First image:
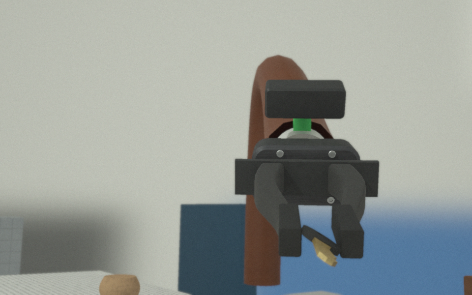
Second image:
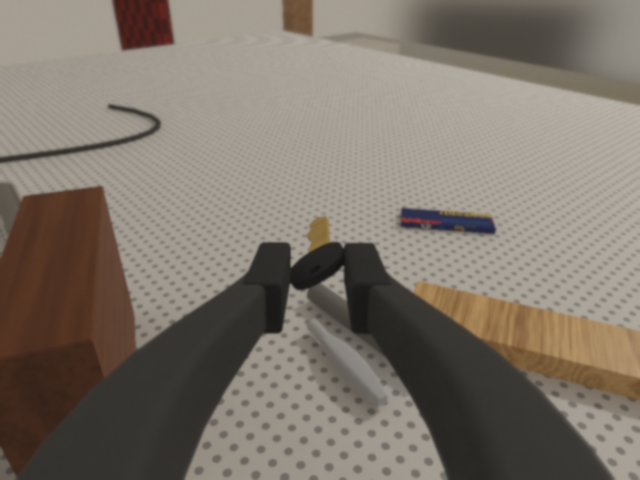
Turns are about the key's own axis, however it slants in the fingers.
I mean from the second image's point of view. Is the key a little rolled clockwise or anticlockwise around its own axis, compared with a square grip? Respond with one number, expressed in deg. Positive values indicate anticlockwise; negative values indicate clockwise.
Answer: +31
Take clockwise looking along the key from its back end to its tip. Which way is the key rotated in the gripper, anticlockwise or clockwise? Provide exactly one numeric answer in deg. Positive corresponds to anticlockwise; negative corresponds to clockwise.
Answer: +31
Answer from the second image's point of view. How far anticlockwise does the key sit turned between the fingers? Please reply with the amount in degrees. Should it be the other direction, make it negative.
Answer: +31
